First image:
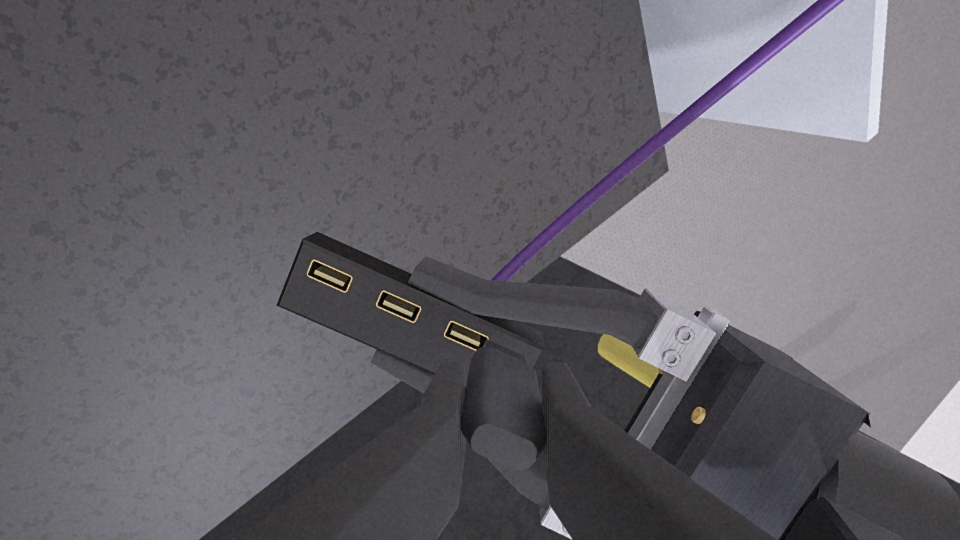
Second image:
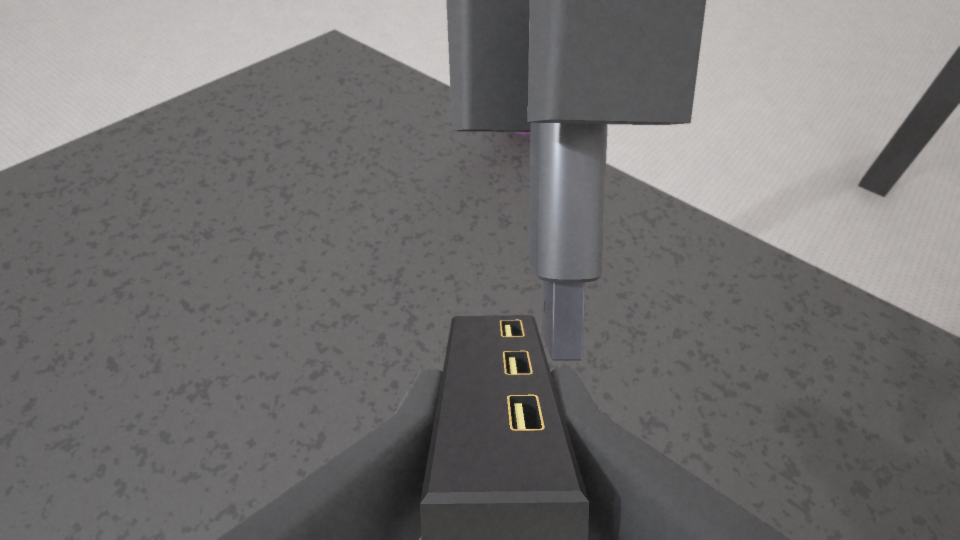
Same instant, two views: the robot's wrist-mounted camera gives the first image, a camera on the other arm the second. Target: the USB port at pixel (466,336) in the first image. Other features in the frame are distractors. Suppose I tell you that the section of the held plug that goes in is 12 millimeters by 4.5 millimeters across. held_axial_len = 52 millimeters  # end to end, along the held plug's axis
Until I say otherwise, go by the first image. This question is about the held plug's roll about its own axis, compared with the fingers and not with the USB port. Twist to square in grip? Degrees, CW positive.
-25.0°
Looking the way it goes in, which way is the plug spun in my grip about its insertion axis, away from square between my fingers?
Clockwise
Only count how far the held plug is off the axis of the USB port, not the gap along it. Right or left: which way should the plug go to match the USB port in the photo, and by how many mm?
Left, 10.9 mm
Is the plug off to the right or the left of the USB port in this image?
The right
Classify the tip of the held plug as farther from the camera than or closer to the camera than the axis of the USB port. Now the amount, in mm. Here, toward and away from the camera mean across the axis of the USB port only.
closer, 0.6 mm
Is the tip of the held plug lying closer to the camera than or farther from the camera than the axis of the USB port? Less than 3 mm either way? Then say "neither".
neither
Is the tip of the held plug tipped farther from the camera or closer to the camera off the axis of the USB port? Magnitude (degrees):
farther, 1.2°
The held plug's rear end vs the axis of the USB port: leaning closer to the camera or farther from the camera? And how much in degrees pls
closer, 1.2°
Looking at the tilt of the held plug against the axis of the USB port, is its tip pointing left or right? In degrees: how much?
right, 1.2°
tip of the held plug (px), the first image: [502, 354]
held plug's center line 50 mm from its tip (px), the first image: [503, 441]
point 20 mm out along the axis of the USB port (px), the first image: [463, 360]
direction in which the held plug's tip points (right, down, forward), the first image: [0.04, -0.20, 0.98]
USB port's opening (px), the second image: [524, 411]
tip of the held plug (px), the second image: [560, 347]
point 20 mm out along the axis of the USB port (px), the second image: [524, 303]
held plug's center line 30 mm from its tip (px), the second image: [565, 146]
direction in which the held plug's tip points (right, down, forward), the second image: [0.01, 0.98, 0.21]
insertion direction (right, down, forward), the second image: [0.02, 0.97, 0.24]
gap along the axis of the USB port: 15.9 mm
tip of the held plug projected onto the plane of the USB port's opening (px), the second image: [559, 440]
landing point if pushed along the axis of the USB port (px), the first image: [501, 336]
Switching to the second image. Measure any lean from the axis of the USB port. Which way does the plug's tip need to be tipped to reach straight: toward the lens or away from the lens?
Away from the lens, by 1.6°.
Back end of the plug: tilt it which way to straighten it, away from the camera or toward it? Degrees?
Toward the camera, 1.6°
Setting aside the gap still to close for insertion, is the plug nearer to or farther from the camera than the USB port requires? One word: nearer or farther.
nearer
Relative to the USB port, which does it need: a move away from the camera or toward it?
away
